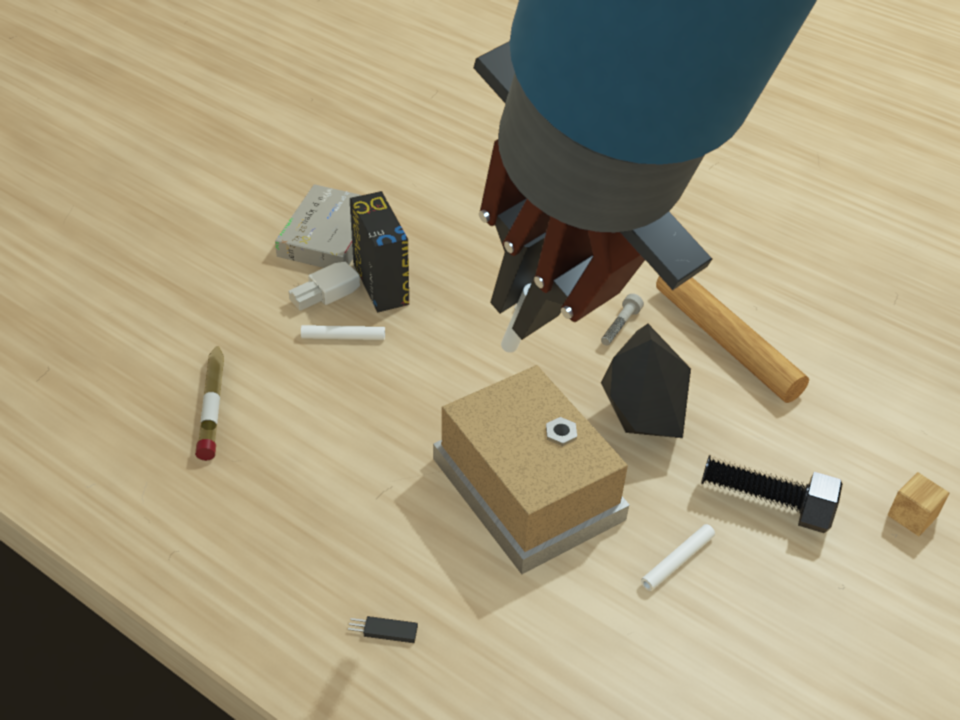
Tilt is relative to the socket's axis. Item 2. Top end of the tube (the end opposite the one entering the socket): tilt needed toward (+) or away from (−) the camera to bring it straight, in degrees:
-17°
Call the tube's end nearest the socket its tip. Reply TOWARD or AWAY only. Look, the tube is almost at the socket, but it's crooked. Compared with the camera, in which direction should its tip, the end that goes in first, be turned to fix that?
TOWARD
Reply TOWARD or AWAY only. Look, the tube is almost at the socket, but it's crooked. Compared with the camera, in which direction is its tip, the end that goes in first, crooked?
AWAY
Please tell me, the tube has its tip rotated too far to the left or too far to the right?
Too far to the left.
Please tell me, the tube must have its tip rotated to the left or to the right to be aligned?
To the right.
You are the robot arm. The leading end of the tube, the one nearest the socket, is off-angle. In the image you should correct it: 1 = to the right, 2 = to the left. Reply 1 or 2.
1
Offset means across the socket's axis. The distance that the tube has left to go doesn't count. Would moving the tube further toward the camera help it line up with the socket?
No
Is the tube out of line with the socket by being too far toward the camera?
Yes
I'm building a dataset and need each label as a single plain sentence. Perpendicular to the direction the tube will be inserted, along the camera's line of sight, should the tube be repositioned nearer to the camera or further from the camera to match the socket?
It should be repositioned further from the camera.
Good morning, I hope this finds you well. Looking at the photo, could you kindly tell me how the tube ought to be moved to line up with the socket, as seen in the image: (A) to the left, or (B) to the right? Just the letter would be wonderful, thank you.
B
